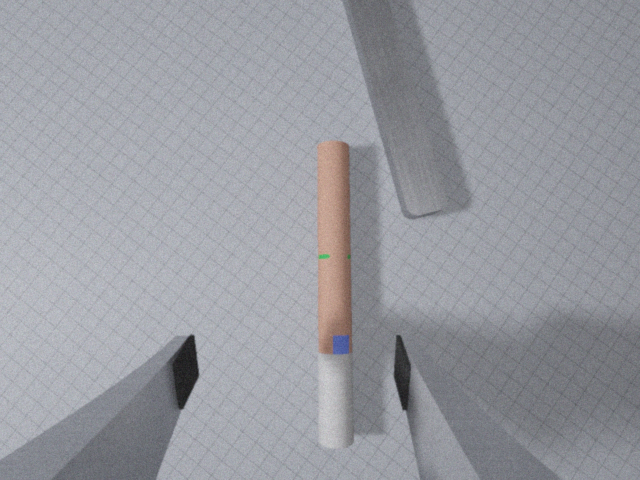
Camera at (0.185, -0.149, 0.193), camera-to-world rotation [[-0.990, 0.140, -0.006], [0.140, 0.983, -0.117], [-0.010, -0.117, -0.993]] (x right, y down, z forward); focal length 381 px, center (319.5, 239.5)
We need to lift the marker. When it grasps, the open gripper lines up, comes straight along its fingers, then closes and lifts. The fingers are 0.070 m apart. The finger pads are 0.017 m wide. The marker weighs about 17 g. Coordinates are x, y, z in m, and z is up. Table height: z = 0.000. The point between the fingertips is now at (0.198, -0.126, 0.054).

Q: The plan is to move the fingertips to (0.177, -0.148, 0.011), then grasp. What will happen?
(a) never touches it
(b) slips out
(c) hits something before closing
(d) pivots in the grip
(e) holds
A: e

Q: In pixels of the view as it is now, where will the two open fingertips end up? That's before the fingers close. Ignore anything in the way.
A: (265, 283) and (413, 283)

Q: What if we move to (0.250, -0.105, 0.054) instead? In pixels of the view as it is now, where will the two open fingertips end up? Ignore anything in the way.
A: (56, 437) and (256, 438)

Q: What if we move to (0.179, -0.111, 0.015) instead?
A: (271, 366) and (426, 366)

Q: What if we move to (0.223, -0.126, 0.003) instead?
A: (181, 343) and (325, 343)
